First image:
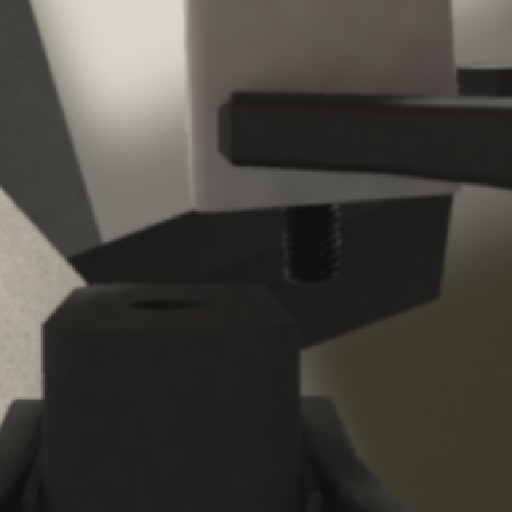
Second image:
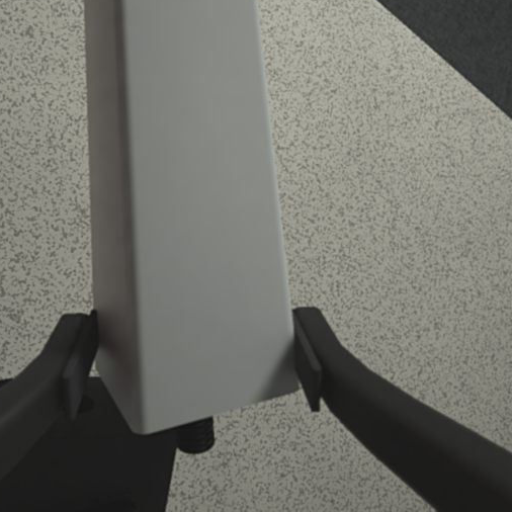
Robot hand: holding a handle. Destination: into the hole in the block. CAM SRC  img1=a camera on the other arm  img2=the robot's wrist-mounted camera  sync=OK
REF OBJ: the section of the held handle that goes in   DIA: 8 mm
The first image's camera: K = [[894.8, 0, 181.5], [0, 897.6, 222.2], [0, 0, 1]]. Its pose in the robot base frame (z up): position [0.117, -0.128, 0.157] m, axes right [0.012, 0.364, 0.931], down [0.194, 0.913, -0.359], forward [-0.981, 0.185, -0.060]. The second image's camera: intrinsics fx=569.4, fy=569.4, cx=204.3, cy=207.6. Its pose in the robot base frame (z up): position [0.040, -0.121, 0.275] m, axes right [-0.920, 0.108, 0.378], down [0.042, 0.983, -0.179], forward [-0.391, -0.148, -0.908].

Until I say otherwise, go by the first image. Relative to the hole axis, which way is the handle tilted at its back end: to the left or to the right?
Left
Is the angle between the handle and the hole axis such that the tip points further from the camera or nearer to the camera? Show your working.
If it were straight, the handle would be seen about 84° from end-on
It's seen about 71° from end-on
Its back end leans 84 - 71 = 13° nearer to the camera, so its tip points further from the camera
=> Further
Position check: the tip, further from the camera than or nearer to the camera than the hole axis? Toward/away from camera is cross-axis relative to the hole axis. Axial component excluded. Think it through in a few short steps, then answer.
The first image: tip at [312, 276], hole at [167, 304]
The second image: tip at [195, 443], hole at [75, 403]
Let g be the gap along the axis, d the offset away from the first image's camera, and s the offset to the right in the first image
s ≈ 17.9 mm
In the first image it looks 3.6 mm out along the axis: 0.99 g + 0.14 d - 0.01 s = 3.6
In the second image it looks 24.3 mm across the axis (right is positive): 0.98 d + 0.18 s = 24.3
Solving: g = 0.8 mm, d = 21.5 mm
=> Further
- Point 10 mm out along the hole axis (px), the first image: [166, 216]
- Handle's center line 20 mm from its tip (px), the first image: [307, 130]
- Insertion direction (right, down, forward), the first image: [0.01, 1.00, 0.05]
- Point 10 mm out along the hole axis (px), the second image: [82, 358]
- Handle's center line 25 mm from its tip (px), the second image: [187, 323]
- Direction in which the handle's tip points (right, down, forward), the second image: [0.06, 0.99, 0.15]
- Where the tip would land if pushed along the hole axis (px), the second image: [194, 448]
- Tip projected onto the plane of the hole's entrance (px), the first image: [312, 283]
